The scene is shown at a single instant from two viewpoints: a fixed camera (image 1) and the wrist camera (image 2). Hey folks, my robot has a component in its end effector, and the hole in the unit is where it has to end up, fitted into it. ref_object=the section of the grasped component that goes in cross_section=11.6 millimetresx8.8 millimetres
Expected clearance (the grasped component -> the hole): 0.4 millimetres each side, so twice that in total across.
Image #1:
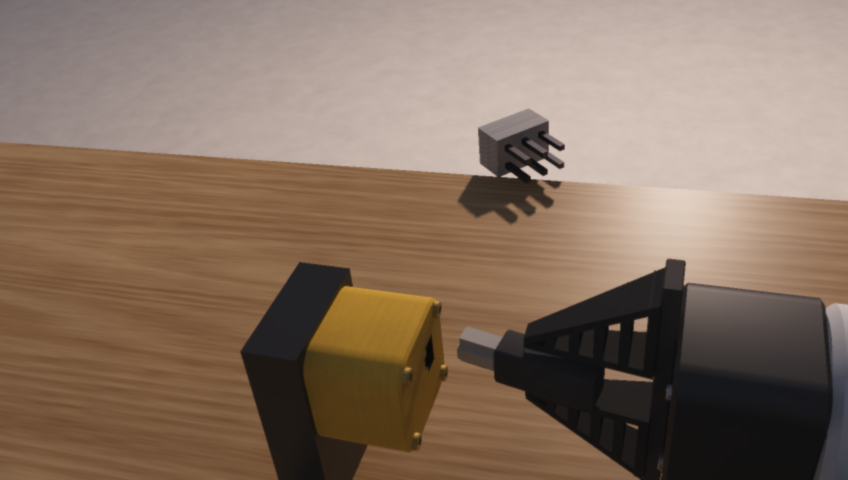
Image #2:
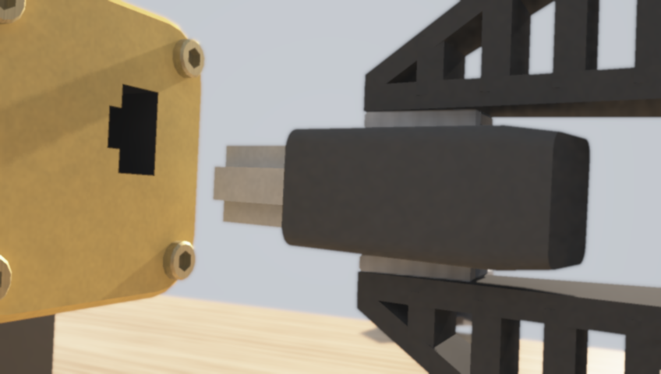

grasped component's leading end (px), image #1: [463, 343]
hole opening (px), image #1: [430, 353]
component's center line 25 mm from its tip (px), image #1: [527, 363]
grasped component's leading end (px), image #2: [238, 184]
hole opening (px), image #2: [139, 131]
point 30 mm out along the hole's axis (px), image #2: [326, 129]
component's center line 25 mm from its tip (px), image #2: [372, 191]
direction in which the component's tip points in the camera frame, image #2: [-0.79, -0.04, 0.61]
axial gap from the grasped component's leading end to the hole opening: 7.9 mm
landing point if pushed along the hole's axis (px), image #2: [197, 182]
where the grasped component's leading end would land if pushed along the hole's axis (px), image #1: [442, 340]
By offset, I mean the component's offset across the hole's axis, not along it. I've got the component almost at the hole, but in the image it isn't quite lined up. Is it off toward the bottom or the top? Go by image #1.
top
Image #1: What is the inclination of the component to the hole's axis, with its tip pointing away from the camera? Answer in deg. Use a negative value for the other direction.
+7
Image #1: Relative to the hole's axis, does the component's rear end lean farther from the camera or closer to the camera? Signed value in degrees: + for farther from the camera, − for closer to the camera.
-7
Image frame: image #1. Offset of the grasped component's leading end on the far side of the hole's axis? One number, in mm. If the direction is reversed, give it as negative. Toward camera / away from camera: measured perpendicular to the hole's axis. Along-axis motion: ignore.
+14.6
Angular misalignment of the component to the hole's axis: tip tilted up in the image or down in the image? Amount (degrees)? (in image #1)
8° up
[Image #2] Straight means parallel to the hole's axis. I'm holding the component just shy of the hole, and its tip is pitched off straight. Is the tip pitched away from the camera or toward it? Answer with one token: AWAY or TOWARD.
AWAY
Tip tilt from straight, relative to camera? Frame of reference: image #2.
11° away from the camera.
